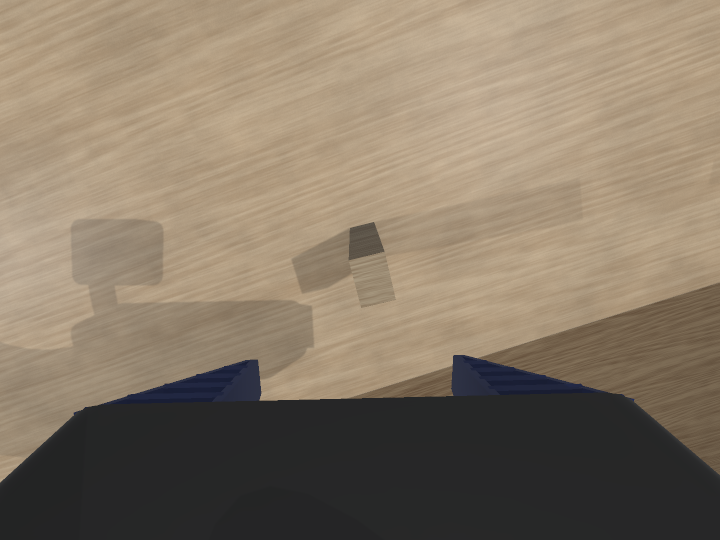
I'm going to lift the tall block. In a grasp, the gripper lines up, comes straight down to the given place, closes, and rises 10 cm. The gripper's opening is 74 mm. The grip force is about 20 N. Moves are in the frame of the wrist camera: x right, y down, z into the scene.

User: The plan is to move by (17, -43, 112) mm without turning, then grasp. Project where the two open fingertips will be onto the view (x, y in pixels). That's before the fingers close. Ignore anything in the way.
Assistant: (329, 267) and (437, 265)

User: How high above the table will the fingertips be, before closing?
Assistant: 87 mm

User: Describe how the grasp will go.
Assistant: It's held firmly, and lifts cleanly.

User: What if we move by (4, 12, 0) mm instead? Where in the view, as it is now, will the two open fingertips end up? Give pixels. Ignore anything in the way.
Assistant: (269, 408) and (462, 403)

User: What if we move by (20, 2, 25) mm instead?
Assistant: (318, 364) and (482, 361)

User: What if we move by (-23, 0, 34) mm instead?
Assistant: (231, 356) and (387, 352)

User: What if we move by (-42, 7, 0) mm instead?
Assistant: (150, 393) and (343, 389)
